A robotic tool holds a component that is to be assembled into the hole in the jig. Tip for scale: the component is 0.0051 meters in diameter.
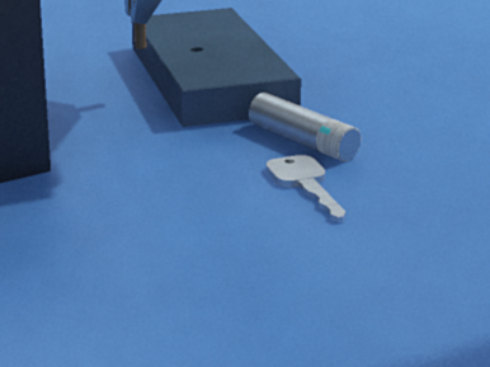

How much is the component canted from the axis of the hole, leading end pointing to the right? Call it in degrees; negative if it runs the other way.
0
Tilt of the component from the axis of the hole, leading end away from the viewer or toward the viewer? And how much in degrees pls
Can't tell exactly from this view: somewhere between 18° toward and 11° away. I'd look again from closer, or from another side.
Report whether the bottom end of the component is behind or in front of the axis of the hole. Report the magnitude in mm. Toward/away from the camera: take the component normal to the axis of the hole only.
15.5 mm in front
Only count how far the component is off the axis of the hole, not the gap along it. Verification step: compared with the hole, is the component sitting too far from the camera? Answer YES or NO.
NO
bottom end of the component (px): (140, 48)
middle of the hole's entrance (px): (196, 49)
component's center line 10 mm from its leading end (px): (140, 27)
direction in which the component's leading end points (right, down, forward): [0.02, 0.91, 0.41]
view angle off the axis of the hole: 70°
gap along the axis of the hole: 6.7 mm
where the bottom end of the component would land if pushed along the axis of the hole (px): (141, 62)
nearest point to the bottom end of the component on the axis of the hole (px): (196, 35)
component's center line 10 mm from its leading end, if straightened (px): (140, 27)
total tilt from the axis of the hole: 2°
